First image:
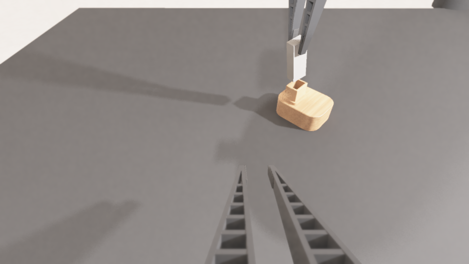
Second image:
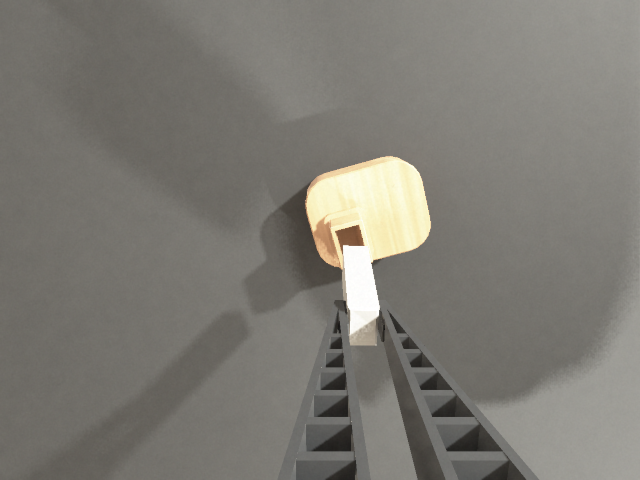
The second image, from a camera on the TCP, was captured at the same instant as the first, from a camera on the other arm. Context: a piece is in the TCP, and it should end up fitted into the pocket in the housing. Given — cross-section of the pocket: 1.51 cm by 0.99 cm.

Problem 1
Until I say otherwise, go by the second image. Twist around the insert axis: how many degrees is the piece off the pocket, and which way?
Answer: 16°, clockwise
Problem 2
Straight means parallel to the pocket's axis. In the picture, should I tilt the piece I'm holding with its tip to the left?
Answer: Yes
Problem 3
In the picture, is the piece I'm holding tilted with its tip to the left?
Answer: No
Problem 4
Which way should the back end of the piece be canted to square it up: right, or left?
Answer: It should be canted right.
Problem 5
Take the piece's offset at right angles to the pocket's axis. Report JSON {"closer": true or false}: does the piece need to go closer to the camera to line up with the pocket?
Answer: {"closer": true}
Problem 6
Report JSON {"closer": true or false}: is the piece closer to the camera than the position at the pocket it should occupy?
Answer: {"closer": false}
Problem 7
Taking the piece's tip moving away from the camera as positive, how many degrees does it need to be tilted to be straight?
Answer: 11°
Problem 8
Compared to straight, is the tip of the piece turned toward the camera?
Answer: Yes
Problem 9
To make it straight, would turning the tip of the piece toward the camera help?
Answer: No
